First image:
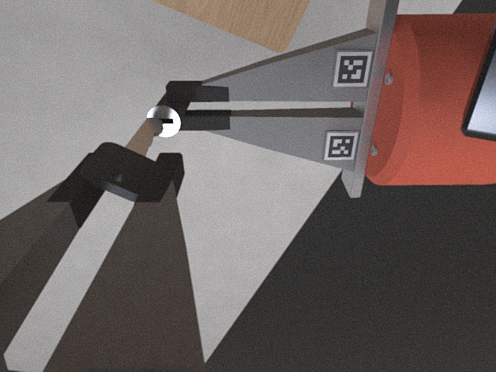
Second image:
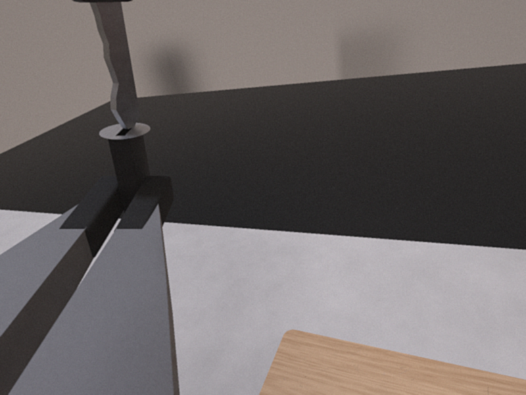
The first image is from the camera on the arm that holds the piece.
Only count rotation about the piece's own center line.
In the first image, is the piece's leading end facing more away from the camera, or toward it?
away
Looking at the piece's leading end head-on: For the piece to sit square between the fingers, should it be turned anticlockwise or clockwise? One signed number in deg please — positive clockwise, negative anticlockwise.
29
